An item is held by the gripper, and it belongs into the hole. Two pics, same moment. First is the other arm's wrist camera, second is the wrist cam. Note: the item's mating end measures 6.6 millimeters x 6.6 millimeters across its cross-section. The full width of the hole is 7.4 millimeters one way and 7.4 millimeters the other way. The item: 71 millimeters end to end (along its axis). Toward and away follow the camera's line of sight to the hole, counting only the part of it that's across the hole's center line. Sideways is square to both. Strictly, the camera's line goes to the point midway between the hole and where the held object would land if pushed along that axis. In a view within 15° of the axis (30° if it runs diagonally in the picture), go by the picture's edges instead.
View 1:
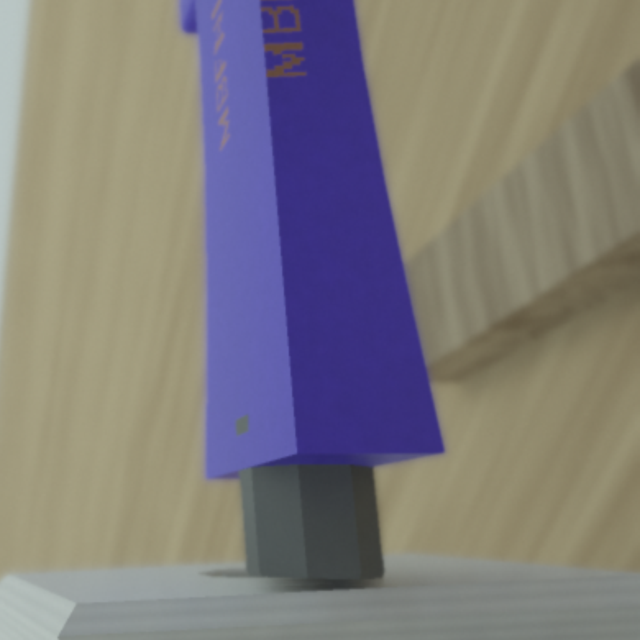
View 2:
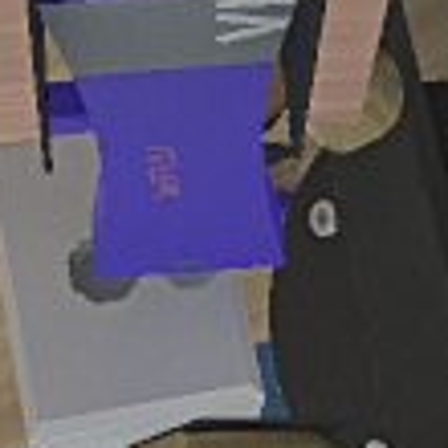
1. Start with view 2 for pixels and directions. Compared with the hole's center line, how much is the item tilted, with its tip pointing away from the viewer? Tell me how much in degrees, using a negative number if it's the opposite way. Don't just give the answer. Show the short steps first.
If it were straight, the item would be seen about 16° from end-on
It's seen about 19° from end-on
Its back end leans 19 - 16 = 3° away from the viewer, so its tip points toward the viewer
=> -3
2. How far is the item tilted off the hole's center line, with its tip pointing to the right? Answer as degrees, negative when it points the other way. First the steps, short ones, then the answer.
Tip at [189, 260]
50 mm back along its center line: [174, 67]
If it were straight, that would be at [204, 95]
The difference has a component of 30.8 px to the left
At about 12.15 px/mm, that's 30.8 / 12.15 = 2.5 mm
Its back end leans asin(2.5 / 50) = 3° that way, so its tip points to the right
=> 3
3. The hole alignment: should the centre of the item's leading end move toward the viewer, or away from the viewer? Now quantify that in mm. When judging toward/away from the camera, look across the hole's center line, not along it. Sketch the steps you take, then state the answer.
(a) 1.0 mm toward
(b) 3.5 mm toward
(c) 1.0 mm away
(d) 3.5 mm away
View 2: tip at [189, 260], hole at [104, 267]
View 1: tip at [313, 577], hole at [264, 572]
Let g be the gap along the axis, d the offset away from view 2's camera, and s the offset to the right in view 2
s ≈ 9.1 mm
In view 2 it looks 0.3 mm out along the axis: 0.27 g + 0.96 d - 0.08 s = 0.3
In view 1 it looks -0.3 mm out along the axis: 1.0 g + 0.01 d - 0.08 s = -0.3
Solving: g = 0.4 mm, d = 1.0 mm
=> a
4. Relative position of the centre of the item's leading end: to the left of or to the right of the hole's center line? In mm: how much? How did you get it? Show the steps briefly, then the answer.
Tip at [189, 260], hole at [104, 267]
Gap along the axis ≈ 0.4 mm
Pushed straight in, it lands at [189, 261]
Its miss has a component of 85.1 px to the right
Scale that way ≈ 9.4 px/mm
Offset = 85.1 / 9.4 = 9.1 mm
=> Right, 9.1 mm
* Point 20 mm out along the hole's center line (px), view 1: [229, 273]
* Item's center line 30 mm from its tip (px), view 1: [270, 83]
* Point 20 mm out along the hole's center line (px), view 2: [100, 212]
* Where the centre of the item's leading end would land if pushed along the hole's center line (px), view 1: [314, 584]
